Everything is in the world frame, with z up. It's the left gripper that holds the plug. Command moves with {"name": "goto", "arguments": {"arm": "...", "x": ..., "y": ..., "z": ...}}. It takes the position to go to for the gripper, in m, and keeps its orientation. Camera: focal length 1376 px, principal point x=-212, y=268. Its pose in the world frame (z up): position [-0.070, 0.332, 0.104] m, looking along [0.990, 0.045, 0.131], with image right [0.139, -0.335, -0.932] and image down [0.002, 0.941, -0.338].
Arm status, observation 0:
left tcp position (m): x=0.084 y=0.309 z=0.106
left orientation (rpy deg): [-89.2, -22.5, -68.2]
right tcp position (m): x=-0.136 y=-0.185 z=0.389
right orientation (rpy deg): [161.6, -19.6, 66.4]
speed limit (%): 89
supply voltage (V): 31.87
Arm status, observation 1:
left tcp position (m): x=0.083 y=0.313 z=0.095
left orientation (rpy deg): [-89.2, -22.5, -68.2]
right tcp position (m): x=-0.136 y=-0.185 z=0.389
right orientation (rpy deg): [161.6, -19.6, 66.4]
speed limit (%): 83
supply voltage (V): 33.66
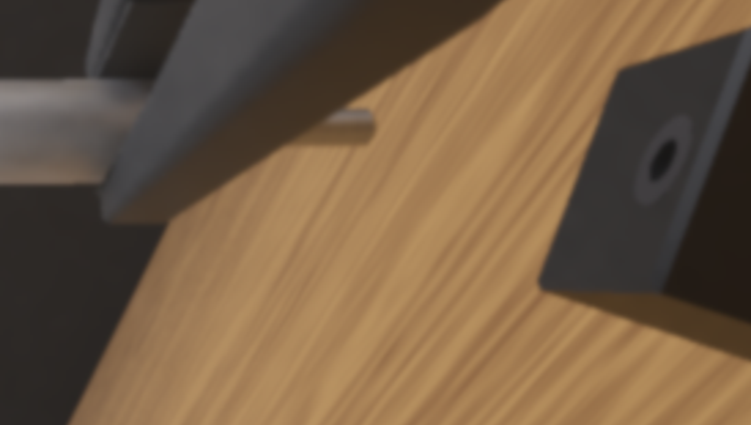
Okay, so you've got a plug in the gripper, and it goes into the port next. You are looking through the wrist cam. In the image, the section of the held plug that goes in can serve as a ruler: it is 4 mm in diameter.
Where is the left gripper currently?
x=0.083 y=0.313 z=0.095
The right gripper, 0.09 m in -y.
{"name": "goto", "arguments": {"arm": "right", "x": -0.136, "y": -0.275, "z": 0.389}}
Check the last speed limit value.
83%
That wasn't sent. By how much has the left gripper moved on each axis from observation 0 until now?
x=-0.001 y=0.004 z=-0.011
